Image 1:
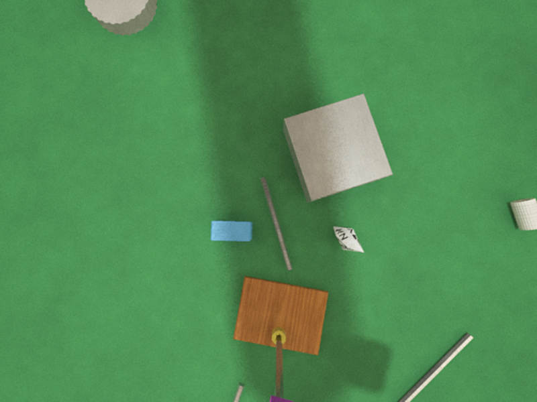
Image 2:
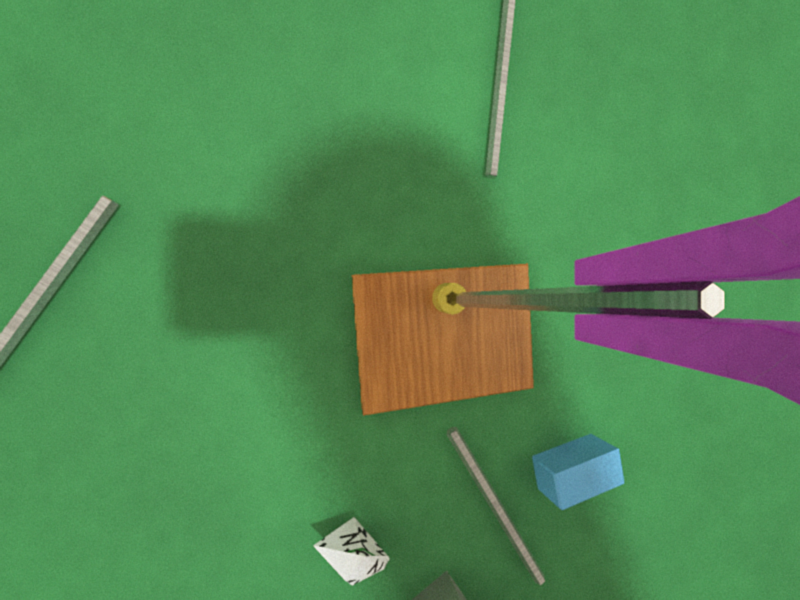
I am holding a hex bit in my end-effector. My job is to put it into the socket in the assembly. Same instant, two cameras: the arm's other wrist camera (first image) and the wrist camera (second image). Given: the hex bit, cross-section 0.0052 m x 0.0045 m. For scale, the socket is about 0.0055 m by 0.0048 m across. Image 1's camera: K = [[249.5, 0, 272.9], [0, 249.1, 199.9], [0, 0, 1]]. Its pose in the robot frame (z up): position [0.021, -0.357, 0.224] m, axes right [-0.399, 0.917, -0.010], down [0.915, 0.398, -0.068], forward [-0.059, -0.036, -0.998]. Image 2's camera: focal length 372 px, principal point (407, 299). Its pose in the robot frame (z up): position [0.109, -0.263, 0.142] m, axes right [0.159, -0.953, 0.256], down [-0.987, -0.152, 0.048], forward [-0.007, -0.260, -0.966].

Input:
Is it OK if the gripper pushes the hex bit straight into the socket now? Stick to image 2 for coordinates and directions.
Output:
Not yet. Swing the hex bit's rear end 3° toward the bottom of the picture, pivoting on its tip. Twist it 5° counterclockwise, as seen from its rear end. Then slide it straight in.
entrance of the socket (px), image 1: (278, 338)
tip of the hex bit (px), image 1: (278, 343)
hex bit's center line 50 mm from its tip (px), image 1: (279, 390)
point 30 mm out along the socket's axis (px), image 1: (279, 358)
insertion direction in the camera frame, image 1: [0.01, 0.07, 1.00]
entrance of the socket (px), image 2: (453, 298)
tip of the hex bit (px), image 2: (462, 299)
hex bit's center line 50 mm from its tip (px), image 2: (550, 299)
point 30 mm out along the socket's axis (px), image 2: (491, 303)
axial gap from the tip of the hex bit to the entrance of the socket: 8 mm
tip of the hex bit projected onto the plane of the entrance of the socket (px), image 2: (453, 298)
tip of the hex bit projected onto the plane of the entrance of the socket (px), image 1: (278, 338)
